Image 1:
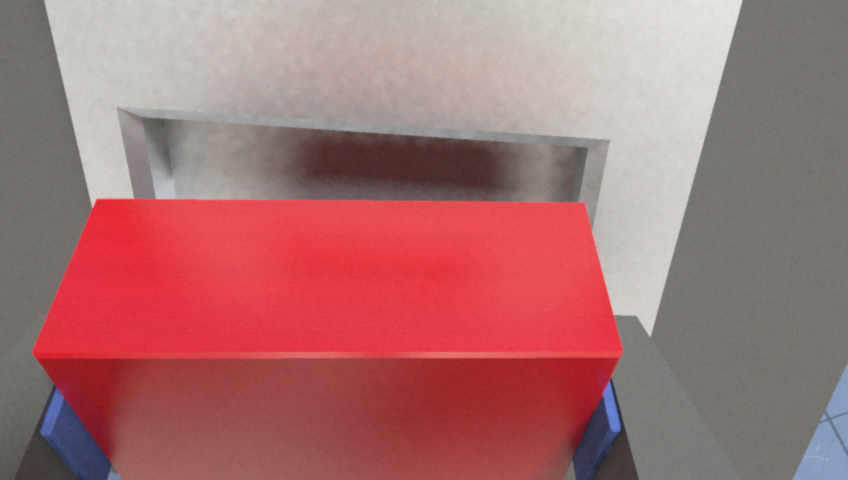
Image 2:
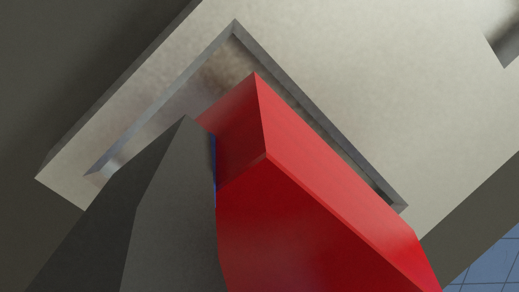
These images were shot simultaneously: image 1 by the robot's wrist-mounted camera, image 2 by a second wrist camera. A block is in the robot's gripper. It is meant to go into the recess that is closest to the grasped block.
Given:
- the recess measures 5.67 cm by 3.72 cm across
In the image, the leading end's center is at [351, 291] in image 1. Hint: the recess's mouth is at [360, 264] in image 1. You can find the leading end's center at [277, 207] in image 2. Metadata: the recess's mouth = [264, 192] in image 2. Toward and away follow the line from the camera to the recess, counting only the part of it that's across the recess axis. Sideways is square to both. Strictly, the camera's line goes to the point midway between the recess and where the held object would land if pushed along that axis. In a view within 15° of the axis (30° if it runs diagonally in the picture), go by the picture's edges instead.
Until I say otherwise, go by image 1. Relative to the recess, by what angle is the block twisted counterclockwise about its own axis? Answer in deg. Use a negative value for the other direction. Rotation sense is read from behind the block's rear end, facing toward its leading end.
0

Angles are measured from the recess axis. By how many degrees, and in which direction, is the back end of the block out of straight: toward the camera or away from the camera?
16°, away from the camera

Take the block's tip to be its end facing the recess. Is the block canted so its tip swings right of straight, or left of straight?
Left

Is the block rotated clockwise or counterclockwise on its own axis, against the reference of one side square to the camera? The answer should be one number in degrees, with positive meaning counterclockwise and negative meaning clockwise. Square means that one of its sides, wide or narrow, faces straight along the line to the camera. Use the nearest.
4

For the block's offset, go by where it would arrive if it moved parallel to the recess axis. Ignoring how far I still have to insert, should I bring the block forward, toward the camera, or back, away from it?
I should bring it back.

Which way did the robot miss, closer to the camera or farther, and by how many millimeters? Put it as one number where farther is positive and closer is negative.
-0.9 mm

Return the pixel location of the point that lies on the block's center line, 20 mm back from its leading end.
[342, 439]

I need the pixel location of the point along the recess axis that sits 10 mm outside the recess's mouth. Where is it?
[348, 307]

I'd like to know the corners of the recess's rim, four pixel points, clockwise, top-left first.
[134, 122], [590, 153], [548, 383], [176, 352]

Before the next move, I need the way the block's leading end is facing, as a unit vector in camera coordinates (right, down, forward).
[-0.03, -0.74, 0.67]

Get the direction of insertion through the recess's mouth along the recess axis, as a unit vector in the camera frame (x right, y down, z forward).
[0.07, -0.51, 0.86]

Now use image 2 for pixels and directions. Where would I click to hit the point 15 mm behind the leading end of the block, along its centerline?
[288, 272]

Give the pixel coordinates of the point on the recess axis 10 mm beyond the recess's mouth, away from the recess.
[277, 216]

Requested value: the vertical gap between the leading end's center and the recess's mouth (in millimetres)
7.7 mm

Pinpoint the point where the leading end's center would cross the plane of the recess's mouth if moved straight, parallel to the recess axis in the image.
[267, 189]

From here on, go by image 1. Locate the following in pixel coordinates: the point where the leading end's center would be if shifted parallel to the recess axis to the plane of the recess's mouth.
[360, 259]

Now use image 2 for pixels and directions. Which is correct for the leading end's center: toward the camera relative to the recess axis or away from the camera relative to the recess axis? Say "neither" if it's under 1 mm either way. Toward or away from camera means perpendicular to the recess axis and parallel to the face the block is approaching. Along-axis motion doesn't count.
neither

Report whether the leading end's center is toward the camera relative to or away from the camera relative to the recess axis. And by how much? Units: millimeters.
Toward, 0.3 mm
